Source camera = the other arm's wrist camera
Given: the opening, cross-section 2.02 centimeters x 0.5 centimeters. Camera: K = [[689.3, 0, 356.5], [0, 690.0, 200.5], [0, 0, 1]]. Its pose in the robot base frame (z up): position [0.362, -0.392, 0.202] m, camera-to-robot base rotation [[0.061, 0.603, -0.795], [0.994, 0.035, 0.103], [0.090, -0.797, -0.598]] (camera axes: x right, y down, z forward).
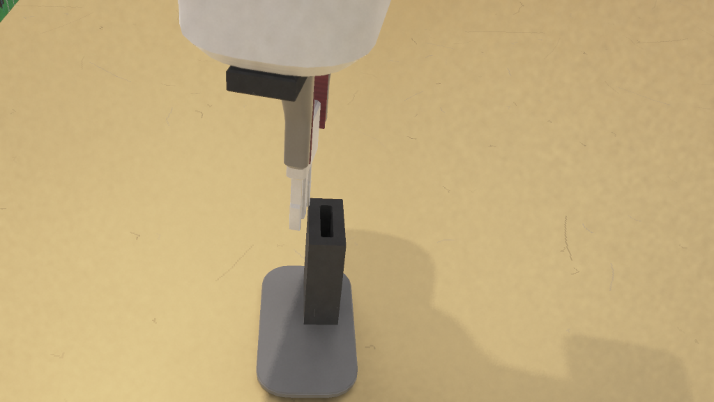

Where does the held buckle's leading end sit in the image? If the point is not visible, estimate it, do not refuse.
(299,216)
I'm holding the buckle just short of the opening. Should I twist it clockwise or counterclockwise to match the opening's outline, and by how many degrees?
Counterclockwise, 13 degrees.
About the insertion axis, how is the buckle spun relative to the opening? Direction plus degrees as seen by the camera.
CW 13°
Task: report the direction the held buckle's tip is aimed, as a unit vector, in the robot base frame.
[0.00, 0.00, -1.00]
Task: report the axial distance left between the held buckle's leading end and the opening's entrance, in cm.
0.22 cm
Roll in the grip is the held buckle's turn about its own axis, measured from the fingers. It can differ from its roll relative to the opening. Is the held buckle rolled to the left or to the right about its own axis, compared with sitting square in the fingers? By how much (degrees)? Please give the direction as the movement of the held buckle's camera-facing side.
0°
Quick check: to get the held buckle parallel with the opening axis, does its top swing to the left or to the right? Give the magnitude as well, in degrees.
0°
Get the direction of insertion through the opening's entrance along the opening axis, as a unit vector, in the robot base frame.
[0.00, 0.00, -1.00]
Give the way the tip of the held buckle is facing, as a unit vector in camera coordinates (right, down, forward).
[-0.09, 0.80, 0.60]
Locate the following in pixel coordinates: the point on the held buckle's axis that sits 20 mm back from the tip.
(301,174)
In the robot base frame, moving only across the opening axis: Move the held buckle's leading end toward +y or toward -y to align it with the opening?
+y
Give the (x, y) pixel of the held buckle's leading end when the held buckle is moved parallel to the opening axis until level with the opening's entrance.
(299,220)
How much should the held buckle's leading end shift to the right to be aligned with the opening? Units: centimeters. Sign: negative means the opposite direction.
+1.07
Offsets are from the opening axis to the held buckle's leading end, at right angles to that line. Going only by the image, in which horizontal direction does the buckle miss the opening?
Leftward
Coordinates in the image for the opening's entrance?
(326,220)
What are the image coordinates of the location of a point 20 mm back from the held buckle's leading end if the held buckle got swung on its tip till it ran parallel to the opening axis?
(301,174)
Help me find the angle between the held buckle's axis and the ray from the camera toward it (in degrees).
52°
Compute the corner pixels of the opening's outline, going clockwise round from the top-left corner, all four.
(319,205), (332,205), (333,237), (320,237)
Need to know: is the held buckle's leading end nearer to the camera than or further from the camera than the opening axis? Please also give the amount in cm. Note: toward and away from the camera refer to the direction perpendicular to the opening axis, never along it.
Nearer, 0.11 cm
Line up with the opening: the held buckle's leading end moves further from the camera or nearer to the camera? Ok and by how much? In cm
Further, 0.11 cm
